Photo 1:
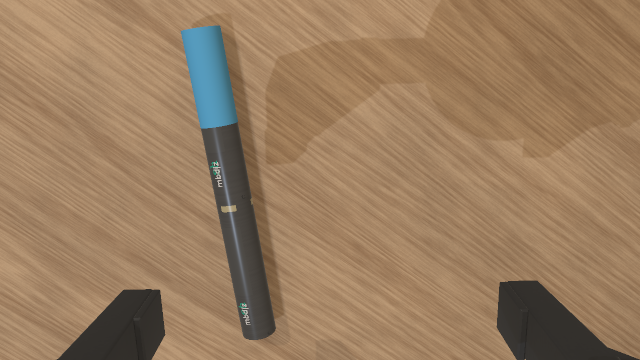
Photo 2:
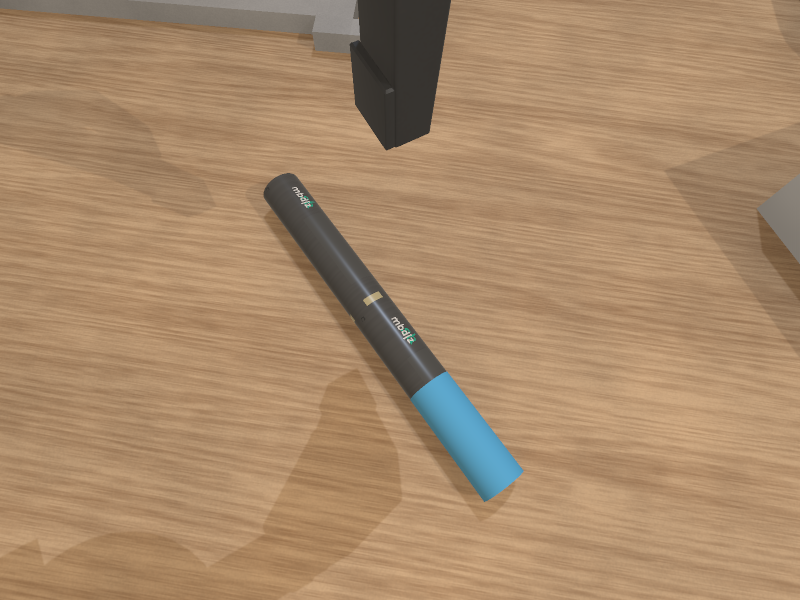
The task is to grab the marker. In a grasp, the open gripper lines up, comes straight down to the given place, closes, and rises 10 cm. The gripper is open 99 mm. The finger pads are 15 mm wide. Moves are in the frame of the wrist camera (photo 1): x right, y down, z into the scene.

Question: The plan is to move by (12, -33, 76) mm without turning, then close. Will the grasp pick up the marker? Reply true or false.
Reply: false
